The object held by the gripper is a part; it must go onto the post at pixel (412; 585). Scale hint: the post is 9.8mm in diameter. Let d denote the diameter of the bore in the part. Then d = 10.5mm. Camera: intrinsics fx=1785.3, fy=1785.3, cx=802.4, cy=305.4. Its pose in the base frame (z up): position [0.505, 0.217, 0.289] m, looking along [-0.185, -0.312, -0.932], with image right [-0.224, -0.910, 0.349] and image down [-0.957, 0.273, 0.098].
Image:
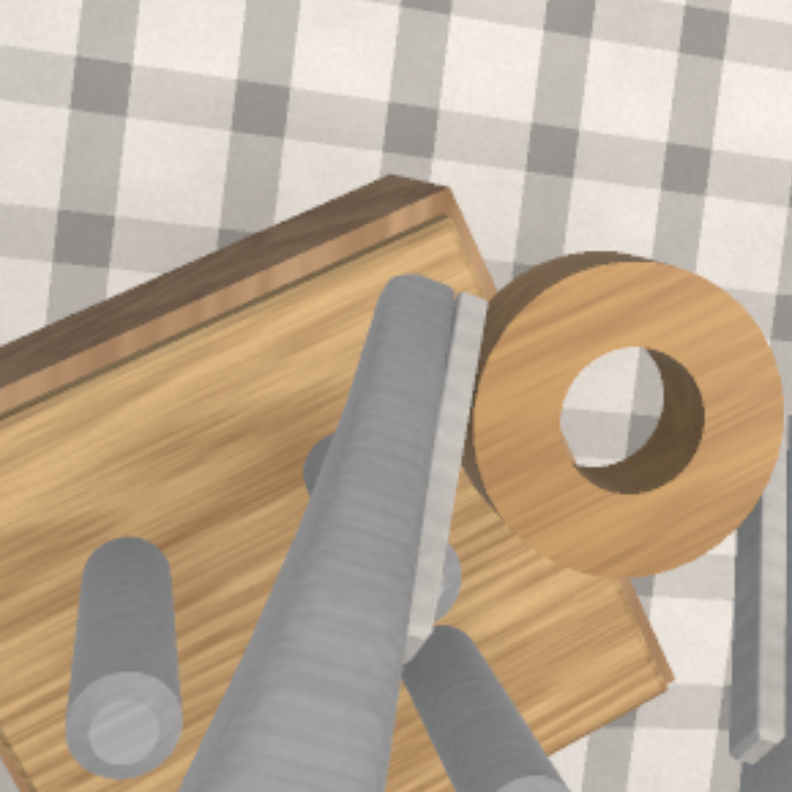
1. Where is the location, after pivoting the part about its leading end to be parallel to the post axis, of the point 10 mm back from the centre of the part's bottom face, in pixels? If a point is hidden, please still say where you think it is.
(631, 419)
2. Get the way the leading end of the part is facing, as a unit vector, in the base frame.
[0.00, 0.00, -1.00]
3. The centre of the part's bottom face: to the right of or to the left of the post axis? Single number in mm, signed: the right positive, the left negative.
+9.6
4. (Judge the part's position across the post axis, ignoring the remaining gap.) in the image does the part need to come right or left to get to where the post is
left
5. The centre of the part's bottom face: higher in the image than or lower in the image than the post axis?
Higher
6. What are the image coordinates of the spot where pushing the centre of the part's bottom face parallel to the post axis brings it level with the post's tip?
(511, 346)
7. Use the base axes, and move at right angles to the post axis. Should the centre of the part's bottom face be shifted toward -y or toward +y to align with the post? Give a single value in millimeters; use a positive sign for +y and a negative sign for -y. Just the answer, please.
+14.5
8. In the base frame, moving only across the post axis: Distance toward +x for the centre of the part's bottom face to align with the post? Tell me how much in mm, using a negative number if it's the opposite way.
-18.8
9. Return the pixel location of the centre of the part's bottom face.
(597, 398)
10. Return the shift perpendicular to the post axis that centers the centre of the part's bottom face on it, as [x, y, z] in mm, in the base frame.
[-18.8, 14.5, 0.0]
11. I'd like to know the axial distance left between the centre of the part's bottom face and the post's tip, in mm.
32.9 mm
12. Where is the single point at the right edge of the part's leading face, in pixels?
(737, 390)
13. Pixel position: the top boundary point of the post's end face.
(411, 554)
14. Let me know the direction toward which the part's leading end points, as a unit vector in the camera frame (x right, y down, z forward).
[-0.35, -0.10, 0.93]
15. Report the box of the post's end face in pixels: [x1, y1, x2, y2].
[380, 554, 443, 615]
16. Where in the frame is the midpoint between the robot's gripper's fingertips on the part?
(618, 365)
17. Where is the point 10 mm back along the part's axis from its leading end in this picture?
(631, 419)
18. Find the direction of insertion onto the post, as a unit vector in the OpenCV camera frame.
[-0.35, -0.10, 0.93]
